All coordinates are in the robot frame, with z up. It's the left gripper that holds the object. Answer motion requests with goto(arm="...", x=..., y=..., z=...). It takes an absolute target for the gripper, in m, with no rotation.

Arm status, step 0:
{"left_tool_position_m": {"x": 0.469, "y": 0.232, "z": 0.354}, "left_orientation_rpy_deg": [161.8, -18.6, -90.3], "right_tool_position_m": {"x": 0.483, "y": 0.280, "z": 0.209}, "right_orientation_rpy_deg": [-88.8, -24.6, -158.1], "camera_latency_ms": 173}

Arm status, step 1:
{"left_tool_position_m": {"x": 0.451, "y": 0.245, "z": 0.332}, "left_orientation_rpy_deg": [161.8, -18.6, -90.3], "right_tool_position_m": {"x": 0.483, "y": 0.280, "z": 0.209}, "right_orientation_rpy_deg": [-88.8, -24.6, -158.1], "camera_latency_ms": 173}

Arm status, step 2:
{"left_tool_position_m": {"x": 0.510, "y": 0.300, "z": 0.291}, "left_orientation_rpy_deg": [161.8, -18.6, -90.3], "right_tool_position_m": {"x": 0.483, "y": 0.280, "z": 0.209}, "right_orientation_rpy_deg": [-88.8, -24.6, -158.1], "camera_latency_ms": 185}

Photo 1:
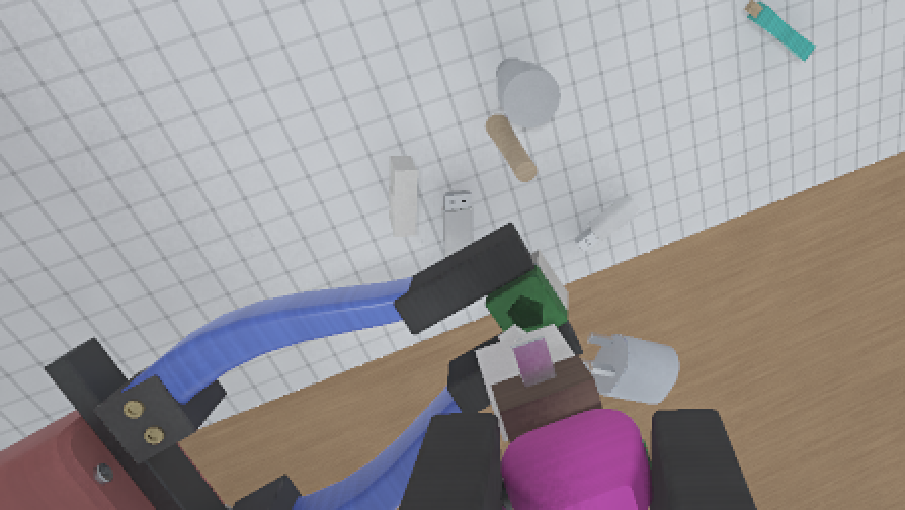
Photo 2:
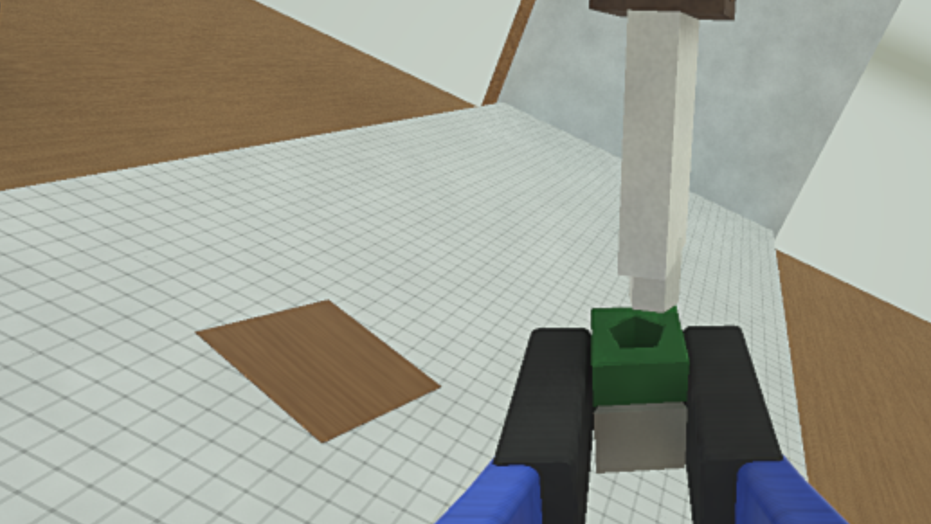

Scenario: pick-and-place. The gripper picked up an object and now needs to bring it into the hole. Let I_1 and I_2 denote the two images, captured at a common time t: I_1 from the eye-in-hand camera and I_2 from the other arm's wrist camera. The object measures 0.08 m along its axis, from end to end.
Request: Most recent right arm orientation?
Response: [-88.8, -24.6, -158.1]
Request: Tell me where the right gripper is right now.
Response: {"x": 0.483, "y": 0.280, "z": 0.209}
